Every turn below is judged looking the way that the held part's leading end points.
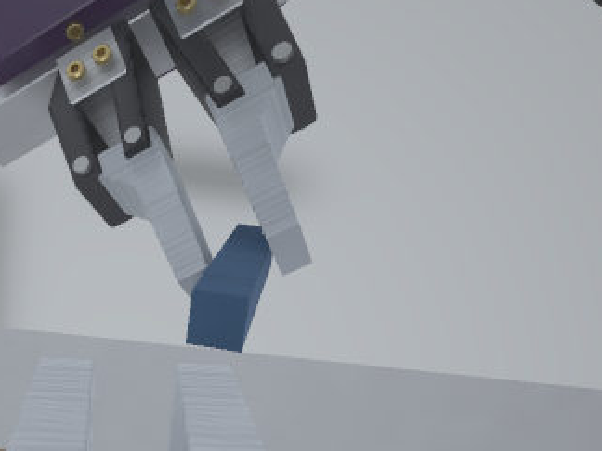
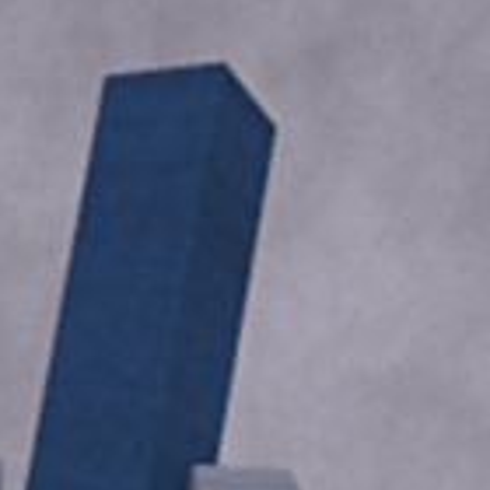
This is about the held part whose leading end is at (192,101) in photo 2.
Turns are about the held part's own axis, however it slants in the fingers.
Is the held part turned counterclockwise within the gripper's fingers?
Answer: yes

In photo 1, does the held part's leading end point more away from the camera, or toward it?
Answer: toward
